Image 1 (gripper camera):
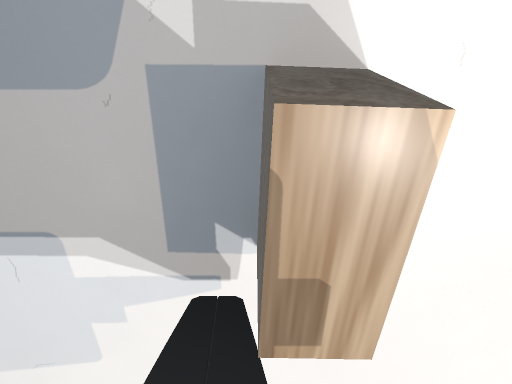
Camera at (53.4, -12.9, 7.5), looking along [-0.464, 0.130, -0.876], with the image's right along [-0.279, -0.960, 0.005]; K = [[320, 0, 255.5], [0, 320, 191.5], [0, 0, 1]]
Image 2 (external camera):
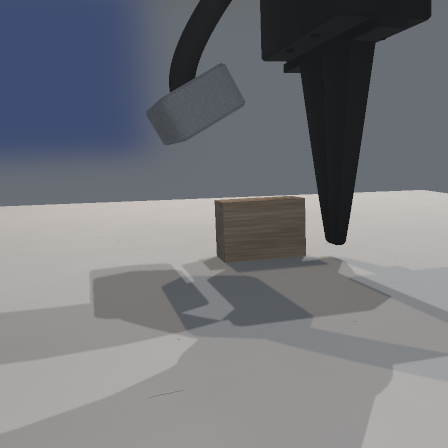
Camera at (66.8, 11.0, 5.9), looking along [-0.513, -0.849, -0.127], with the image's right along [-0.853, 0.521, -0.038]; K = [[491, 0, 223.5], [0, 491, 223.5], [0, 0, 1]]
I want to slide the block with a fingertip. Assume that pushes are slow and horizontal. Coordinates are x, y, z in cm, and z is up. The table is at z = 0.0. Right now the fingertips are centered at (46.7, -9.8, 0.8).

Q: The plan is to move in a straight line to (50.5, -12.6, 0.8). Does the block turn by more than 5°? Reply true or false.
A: false
